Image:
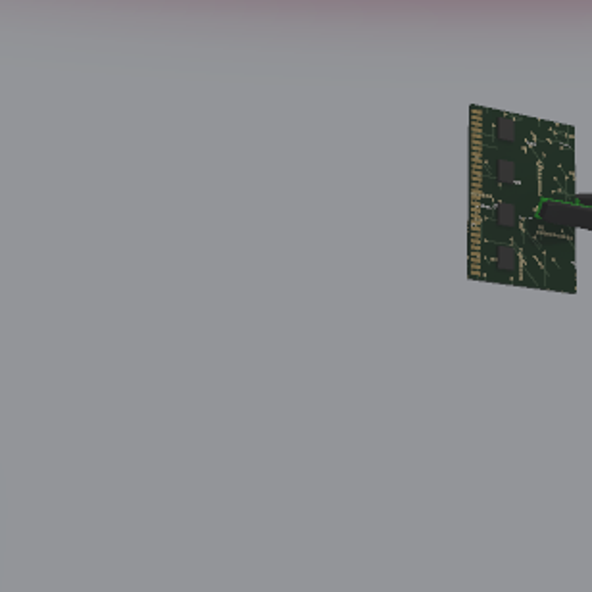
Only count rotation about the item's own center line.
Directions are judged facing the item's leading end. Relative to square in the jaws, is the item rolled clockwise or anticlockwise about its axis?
anticlockwise
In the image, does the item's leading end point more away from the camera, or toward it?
toward
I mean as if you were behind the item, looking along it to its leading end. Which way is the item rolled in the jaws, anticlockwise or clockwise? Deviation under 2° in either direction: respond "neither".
clockwise
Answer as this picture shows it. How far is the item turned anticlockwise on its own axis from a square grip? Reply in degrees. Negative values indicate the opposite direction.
30
